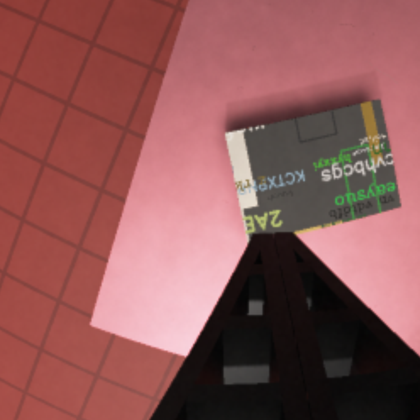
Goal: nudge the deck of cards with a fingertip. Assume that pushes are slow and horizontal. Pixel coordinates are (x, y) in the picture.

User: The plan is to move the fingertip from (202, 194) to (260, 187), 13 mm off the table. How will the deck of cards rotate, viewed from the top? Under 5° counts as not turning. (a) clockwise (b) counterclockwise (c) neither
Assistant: c
